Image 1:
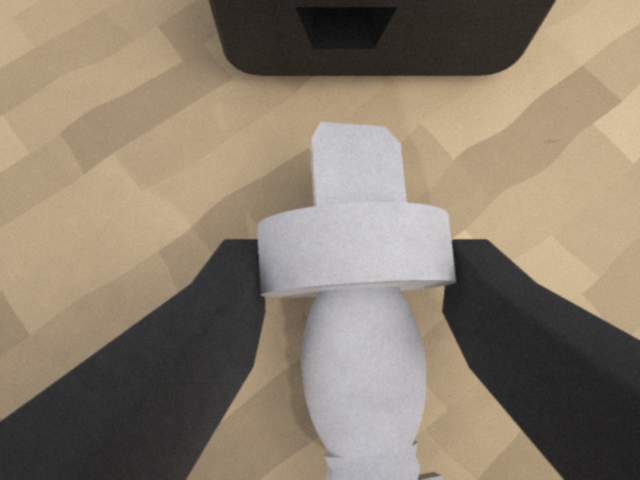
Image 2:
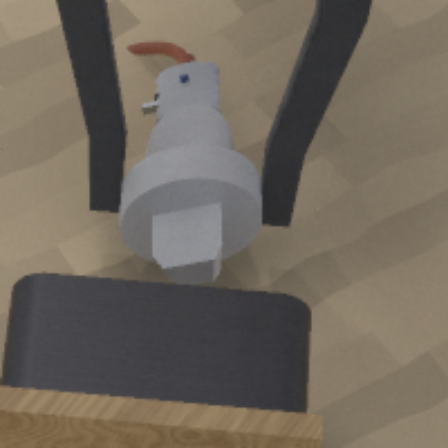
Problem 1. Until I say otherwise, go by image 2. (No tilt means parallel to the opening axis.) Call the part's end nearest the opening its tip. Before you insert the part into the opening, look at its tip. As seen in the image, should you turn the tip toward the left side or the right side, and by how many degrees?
The left side, 4 degrees
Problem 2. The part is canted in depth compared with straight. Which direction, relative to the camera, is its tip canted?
Toward the camera
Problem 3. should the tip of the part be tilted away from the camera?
yes
